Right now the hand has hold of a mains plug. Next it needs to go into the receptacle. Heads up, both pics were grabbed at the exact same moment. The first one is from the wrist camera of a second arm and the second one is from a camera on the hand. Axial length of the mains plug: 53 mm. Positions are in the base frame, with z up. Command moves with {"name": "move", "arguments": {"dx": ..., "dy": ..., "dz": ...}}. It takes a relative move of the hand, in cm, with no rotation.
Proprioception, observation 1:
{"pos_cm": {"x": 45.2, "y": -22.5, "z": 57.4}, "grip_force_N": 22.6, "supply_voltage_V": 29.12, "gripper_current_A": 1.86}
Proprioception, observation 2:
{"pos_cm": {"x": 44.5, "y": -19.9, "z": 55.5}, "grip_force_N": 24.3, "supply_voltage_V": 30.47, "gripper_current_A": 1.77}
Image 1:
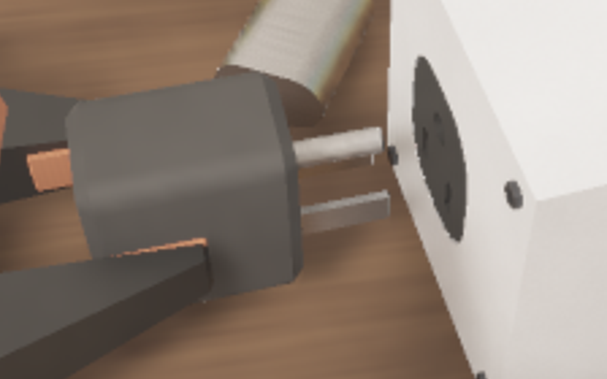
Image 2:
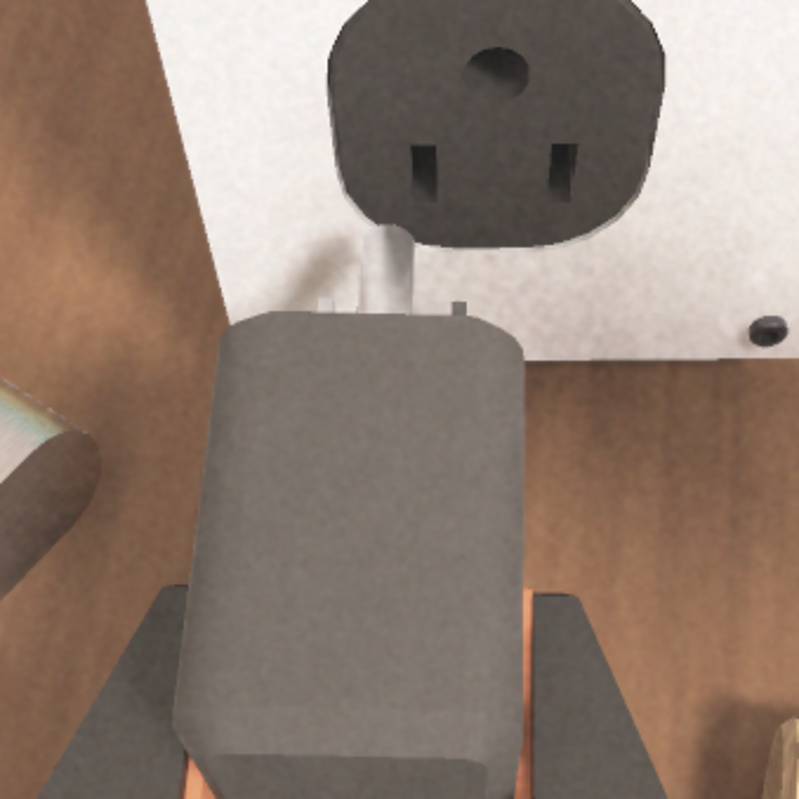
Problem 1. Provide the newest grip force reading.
24.3 N

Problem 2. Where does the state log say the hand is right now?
{"x": 44.5, "y": -19.9, "z": 55.5}

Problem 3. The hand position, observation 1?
{"x": 45.2, "y": -22.5, "z": 57.4}
